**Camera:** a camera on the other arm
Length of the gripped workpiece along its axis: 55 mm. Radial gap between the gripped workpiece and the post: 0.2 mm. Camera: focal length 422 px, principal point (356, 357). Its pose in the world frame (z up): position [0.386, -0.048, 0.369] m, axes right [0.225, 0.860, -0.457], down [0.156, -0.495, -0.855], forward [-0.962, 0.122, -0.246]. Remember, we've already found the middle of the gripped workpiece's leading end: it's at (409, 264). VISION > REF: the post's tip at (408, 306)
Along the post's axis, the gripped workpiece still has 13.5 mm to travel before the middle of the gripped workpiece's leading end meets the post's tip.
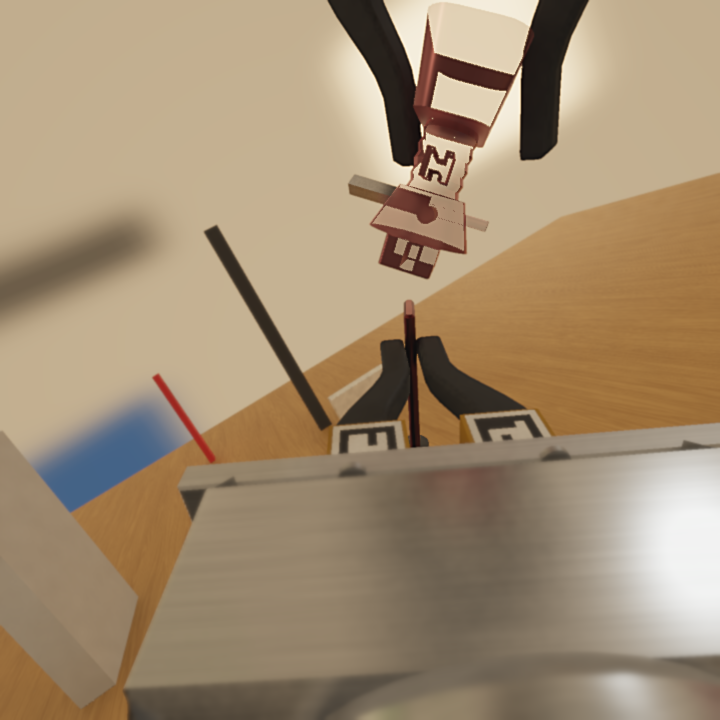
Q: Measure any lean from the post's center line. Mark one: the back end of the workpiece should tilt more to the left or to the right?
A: left

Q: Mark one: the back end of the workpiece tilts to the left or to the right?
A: right

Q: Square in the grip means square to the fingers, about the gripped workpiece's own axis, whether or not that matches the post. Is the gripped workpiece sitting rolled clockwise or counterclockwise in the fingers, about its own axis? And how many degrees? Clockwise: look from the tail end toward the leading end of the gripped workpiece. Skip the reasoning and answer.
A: 24° counterclockwise

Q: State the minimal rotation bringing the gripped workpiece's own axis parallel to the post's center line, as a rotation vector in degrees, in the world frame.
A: [19, -8, -1]

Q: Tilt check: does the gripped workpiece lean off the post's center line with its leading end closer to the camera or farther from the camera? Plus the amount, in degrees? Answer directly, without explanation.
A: 0°

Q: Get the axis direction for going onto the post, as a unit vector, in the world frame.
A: [-0.17, -0.34, -0.92]

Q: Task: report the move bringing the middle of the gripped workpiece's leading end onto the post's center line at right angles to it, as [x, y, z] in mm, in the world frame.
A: [-2.1, 0.2, 0.3]

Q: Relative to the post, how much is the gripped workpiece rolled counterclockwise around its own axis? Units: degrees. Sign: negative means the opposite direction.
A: -7

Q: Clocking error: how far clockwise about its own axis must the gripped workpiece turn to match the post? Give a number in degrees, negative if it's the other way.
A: -7

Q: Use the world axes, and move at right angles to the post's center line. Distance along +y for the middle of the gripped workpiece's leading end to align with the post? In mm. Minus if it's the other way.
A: 0.2
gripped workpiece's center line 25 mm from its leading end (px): (437, 178)
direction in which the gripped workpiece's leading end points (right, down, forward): [-0.26, 0.89, 0.38]
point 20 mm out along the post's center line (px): (405, 242)
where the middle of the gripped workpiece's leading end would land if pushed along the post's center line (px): (411, 307)
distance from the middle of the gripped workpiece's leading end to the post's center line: 2.1 mm
